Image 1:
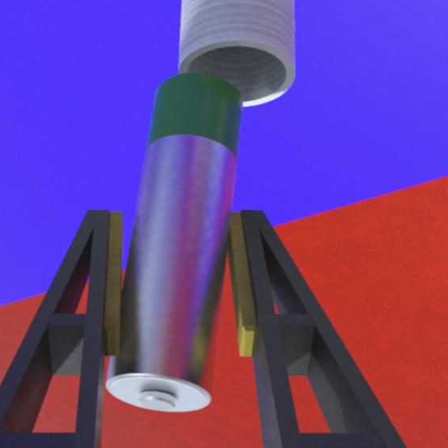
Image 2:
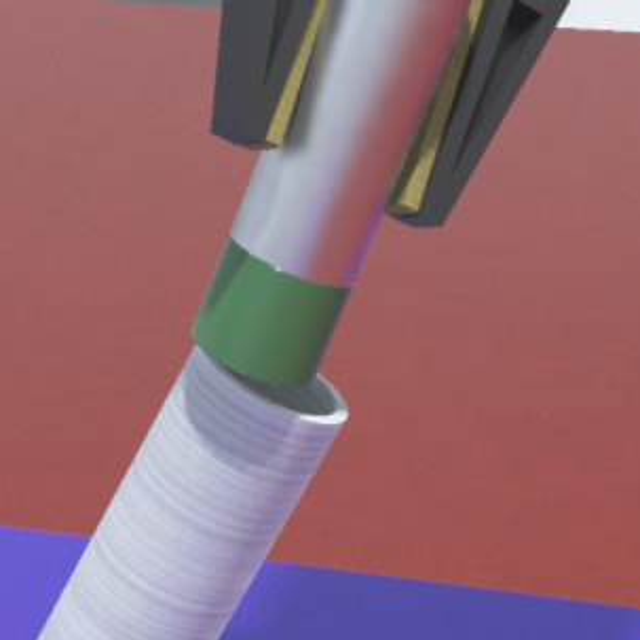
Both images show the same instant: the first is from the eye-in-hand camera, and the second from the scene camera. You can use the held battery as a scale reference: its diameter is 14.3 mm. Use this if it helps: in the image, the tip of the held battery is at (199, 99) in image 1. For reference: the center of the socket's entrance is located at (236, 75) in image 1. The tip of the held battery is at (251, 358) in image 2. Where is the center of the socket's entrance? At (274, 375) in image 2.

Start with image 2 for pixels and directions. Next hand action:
Tilt the held battery's tail end 7° right, pivoting on its tip. Shift the held battery 3 mm right and 6 mm farther from the camera. Then guide it straight in.
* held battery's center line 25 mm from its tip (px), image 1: (180, 233)
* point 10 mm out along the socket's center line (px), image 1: (235, 129)
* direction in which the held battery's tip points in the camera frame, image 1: [0.14, -0.86, 0.49]
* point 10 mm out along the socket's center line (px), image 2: (316, 299)
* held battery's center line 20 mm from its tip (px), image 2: (320, 188)
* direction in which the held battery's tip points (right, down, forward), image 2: [-0.36, 0.86, 0.35]
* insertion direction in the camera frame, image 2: [-0.46, 0.80, 0.38]
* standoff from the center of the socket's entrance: 3 mm
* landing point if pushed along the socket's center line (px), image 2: (241, 377)
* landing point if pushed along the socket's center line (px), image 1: (199, 86)
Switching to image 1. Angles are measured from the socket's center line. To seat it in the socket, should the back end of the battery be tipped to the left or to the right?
right
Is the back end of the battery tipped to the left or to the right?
left
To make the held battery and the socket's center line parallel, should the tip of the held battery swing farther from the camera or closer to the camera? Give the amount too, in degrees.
5° closer
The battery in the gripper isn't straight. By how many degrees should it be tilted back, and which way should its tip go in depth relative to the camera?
5°, tip toward the camera
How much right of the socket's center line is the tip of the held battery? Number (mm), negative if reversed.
-6
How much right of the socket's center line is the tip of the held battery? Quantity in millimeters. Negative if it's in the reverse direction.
-6
